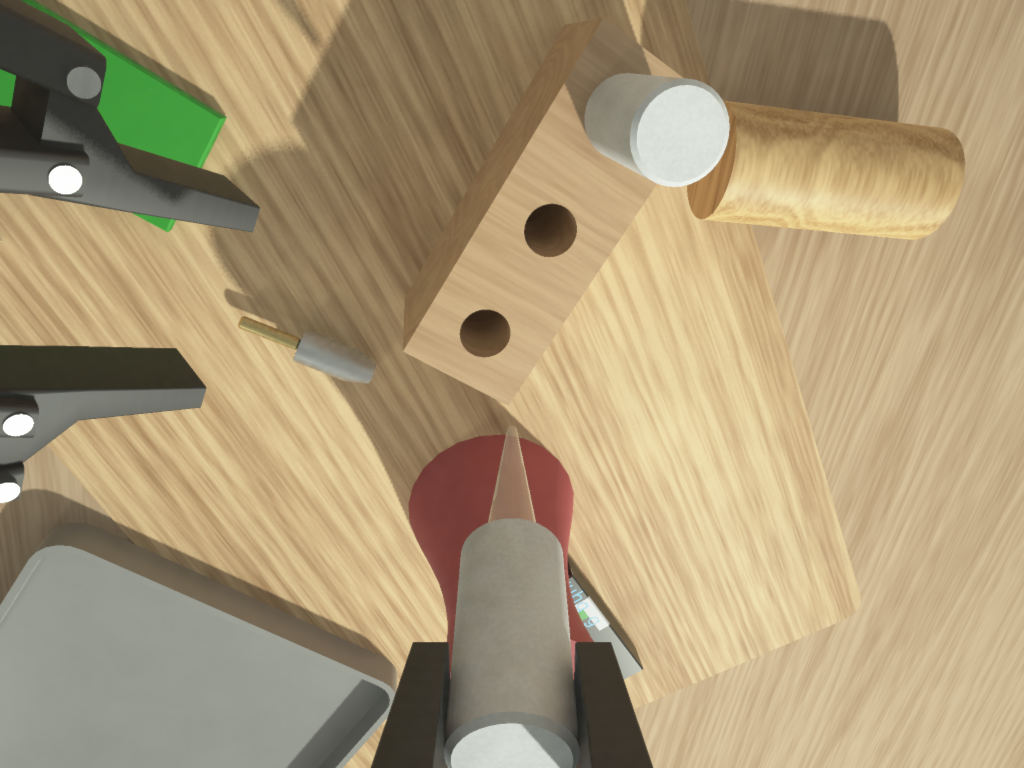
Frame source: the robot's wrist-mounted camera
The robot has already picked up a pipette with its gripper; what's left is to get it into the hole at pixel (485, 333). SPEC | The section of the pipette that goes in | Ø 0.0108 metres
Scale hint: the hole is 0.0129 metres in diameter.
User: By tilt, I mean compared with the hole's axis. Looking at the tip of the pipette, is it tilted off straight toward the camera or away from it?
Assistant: Toward
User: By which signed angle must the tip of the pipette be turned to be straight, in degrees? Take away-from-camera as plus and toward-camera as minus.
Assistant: +3.8°
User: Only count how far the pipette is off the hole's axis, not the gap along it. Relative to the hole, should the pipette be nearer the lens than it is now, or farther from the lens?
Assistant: Nearer
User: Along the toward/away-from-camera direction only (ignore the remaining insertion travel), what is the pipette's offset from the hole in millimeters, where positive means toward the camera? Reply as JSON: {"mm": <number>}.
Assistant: {"mm": -15}
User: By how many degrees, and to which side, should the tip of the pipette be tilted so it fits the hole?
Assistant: 8.2° to the left
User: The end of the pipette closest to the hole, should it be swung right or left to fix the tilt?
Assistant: It should be swung left.
